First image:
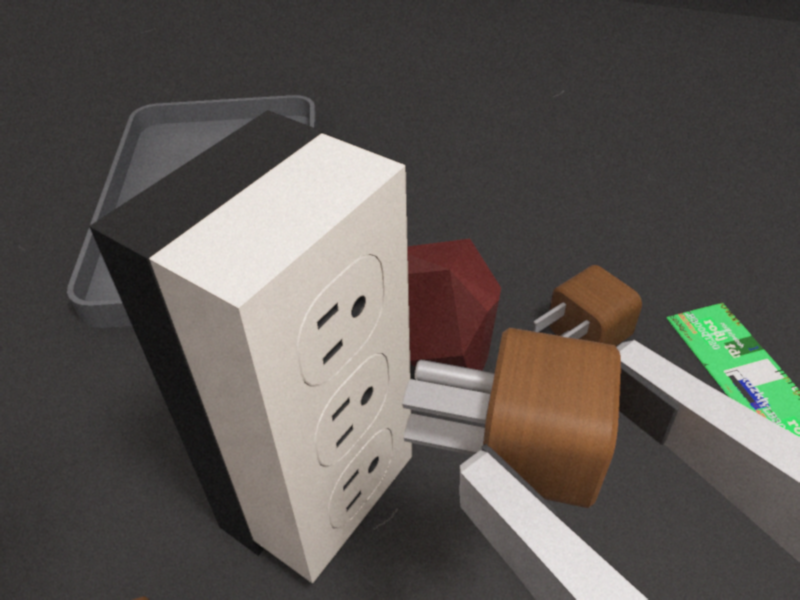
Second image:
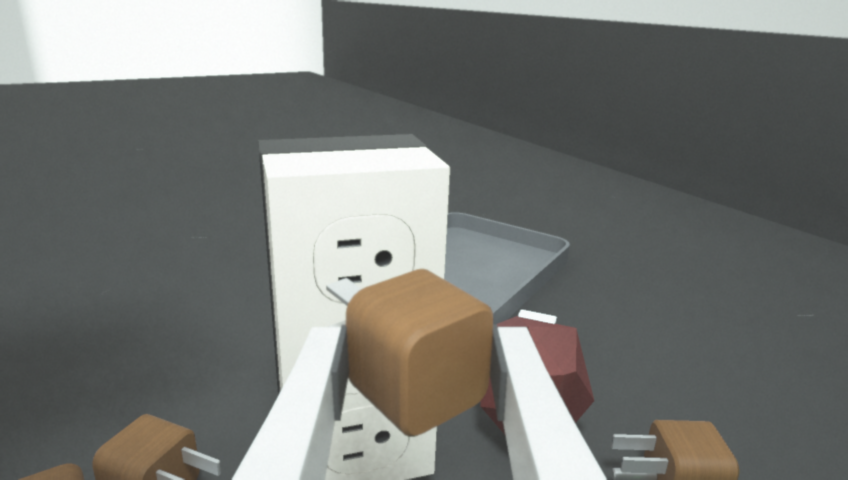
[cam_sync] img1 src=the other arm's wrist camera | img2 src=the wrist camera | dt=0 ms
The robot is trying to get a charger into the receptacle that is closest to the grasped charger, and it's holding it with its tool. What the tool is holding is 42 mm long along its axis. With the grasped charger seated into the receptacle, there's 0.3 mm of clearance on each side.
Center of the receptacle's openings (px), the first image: (343,321)
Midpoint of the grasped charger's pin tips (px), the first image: (410,391)
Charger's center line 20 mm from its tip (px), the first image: (502,408)
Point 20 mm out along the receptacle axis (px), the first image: (412,356)
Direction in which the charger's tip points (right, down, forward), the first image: [-0.97, -0.16, 0.18]
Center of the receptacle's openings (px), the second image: (365,260)
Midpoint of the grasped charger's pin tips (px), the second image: (353,298)
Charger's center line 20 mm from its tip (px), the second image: (395,330)
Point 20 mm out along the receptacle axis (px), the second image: (380,288)
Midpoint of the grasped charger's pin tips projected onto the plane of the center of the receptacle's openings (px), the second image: (337,260)
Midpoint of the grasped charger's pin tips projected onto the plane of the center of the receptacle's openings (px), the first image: (319,341)

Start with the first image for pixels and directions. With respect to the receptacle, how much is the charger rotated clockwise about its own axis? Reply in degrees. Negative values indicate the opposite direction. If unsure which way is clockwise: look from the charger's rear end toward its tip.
-2

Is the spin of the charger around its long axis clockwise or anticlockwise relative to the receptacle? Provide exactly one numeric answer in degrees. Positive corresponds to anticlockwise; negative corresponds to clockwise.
2

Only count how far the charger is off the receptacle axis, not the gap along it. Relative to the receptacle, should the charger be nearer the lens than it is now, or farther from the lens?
Farther

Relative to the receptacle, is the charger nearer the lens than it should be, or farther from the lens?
Nearer

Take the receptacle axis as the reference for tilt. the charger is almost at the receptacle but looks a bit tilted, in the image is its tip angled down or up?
its tip is angled down.

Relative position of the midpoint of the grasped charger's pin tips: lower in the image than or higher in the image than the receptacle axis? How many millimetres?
6.9 mm lower

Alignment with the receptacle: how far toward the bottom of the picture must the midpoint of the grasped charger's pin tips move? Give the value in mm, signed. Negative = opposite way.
-6.9

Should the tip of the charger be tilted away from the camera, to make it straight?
Yes

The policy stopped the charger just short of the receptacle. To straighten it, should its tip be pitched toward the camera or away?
Its tip should be pitched away from the camera.
